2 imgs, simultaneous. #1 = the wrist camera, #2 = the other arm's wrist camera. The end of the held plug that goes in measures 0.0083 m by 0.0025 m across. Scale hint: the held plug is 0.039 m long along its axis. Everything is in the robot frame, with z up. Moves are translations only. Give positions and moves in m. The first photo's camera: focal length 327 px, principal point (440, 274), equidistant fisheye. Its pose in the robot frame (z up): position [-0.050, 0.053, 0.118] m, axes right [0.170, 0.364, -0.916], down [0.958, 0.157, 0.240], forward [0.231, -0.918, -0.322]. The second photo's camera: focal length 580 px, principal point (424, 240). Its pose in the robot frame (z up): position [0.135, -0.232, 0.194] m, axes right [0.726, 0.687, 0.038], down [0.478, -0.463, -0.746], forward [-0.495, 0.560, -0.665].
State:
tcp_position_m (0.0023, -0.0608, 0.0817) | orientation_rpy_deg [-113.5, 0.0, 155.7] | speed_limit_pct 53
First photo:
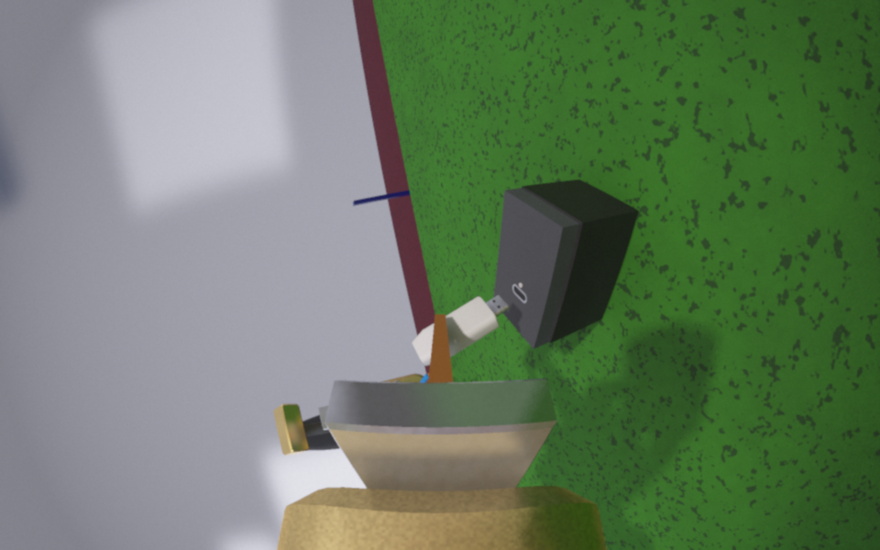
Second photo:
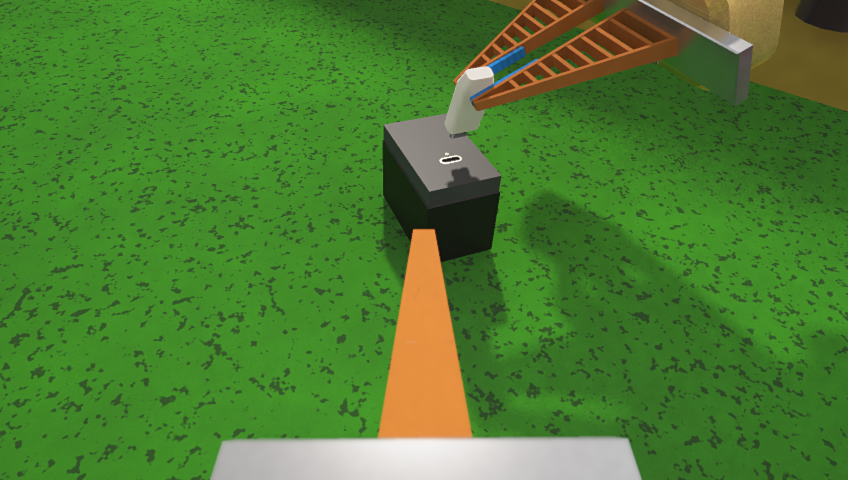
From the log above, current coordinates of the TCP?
(0.0023, -0.0608, 0.0817)
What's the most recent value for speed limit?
53%
